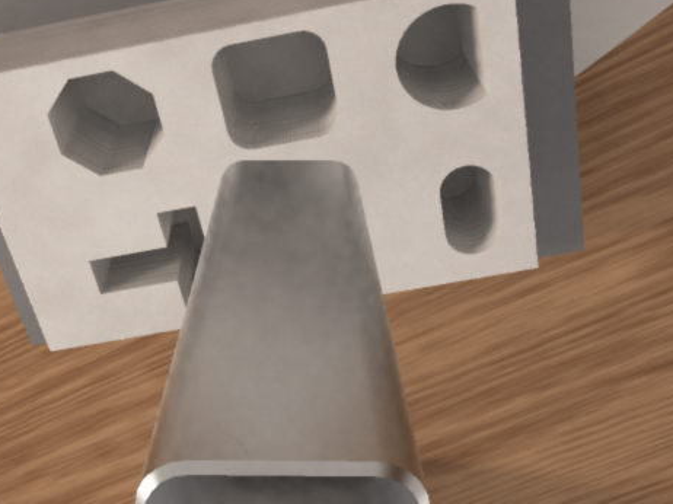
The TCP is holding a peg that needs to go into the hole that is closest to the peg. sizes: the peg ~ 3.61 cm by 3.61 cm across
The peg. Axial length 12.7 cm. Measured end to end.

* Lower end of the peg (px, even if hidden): (288, 223)
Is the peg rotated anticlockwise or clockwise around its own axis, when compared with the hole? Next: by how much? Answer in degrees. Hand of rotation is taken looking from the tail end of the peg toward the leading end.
Clockwise, 11°
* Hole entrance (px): (276, 92)
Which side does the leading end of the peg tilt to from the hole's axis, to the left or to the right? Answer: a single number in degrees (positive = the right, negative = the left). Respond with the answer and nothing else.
1
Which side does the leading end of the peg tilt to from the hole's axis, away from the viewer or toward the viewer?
Away
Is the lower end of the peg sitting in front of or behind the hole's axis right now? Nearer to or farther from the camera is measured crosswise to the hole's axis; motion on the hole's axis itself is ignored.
Behind
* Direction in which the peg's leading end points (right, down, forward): [0.01, -0.28, 0.96]
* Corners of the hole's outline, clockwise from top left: (206, 49), (322, 26), (342, 132), (232, 153)
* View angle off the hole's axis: 22°
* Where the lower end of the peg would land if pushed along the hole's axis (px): (285, 122)
